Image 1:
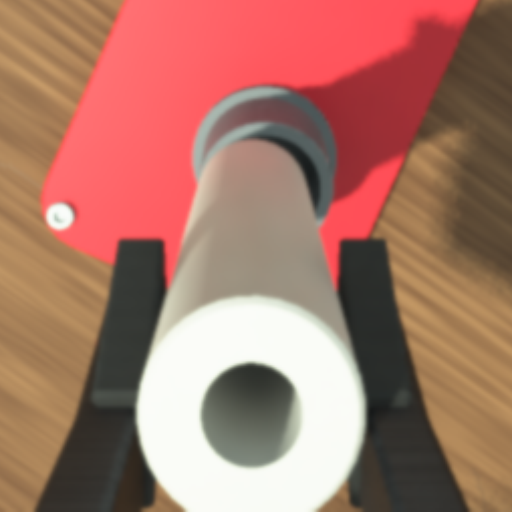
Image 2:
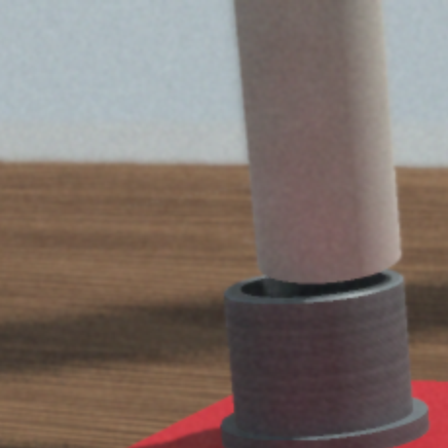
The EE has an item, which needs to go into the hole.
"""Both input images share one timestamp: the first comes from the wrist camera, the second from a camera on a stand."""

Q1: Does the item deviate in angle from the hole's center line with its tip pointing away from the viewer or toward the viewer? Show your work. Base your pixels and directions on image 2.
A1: If it were straight, the item would be seen about 80° from end-on
It's seen about 72° from end-on
Its rear end leans 80 - 72 = 8° toward the viewer, so its tip points away from the viewer
Answer: away
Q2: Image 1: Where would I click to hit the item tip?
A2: (252, 194)
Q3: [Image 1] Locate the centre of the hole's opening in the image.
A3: (265, 189)
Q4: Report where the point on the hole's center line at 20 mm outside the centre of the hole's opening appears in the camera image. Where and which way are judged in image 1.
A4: (267, 230)
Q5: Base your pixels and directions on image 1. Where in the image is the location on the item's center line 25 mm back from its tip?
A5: (252, 225)
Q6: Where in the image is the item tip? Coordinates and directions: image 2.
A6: (329, 259)
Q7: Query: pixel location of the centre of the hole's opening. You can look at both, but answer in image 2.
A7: (313, 283)
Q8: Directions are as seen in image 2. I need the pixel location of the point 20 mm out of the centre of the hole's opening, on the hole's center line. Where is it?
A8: (301, 134)
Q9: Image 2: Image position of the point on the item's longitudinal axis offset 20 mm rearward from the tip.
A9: (317, 114)
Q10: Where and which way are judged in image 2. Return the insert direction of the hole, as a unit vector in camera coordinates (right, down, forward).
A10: [0.10, 0.96, 0.26]
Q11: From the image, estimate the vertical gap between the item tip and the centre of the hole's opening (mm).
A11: 3.0
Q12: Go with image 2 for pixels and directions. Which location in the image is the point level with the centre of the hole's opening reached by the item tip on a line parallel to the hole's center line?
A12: (331, 281)
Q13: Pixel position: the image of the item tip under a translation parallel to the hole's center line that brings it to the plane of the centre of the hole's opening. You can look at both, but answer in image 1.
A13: (252, 189)
